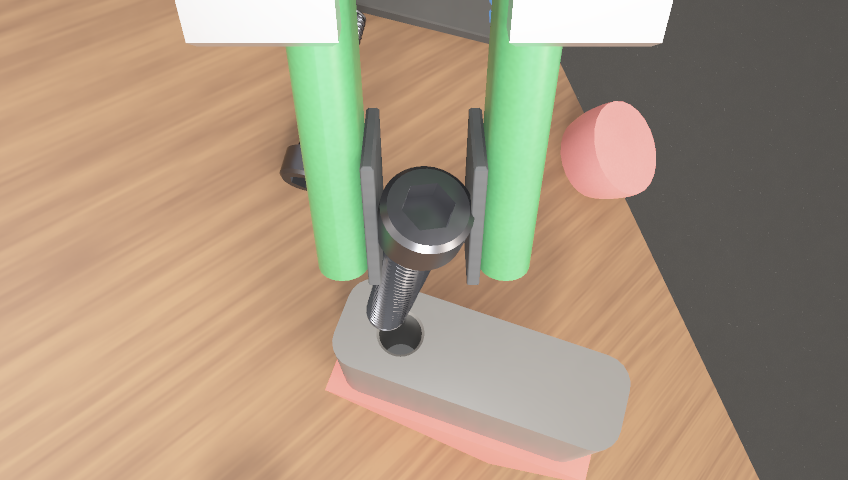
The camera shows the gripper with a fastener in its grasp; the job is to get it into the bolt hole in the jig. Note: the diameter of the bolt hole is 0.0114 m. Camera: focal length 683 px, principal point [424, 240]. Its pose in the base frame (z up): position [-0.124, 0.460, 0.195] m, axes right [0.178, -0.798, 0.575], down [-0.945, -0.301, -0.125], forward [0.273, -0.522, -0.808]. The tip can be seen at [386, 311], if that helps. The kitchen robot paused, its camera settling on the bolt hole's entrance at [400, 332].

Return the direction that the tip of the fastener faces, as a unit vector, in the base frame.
[-0.13, -0.46, -0.88]
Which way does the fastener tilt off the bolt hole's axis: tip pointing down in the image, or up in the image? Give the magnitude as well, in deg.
0°
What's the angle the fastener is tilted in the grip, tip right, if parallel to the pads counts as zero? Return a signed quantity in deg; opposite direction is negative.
-9
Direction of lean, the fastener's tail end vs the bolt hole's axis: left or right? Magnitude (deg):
Right, 8°
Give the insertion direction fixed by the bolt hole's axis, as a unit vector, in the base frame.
[-0.11, -0.57, -0.81]
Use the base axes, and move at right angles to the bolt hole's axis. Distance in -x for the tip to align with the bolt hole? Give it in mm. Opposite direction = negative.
0.1
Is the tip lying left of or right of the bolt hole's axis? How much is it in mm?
Left, 3.4 mm
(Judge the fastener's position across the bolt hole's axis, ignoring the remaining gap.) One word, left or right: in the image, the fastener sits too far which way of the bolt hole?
left
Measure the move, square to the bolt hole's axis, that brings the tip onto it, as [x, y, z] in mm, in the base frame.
[-0.1, -2.8, 2.0]
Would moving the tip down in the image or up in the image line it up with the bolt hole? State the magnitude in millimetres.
Down, 0.7 mm
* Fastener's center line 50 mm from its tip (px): [418, 232]
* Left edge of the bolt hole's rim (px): [379, 332]
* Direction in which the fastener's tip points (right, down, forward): [-0.16, 0.37, 0.91]
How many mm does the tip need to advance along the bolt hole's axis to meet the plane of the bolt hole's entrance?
Can't tell exactly from nearly end-on: roughly 6 to 25 mm. A look from the side would help.
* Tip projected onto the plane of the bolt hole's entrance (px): [387, 330]
